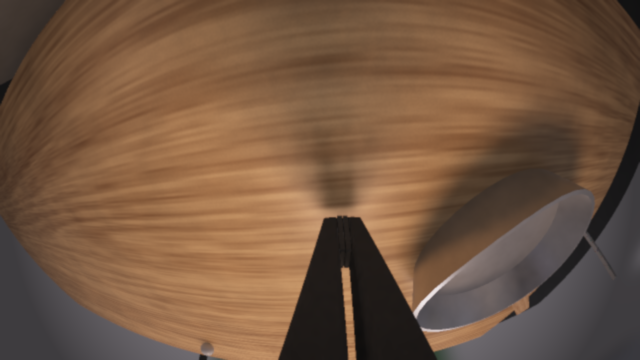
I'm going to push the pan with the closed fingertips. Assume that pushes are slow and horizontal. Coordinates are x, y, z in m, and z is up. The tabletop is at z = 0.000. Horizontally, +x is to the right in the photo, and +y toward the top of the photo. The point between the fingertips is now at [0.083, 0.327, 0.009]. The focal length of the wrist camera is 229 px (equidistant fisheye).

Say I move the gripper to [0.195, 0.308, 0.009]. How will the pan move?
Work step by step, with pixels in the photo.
The push goes from [341, 224] to [498, 234].
In the photo, it goes mostly right.
The center of mass is at [502, 259].
The push's line passes above the center of mass.
Pushing right, above the center of mass, turns it clockwise.
Answer: It slides, and turns clockwise by about 15° (seen from above).
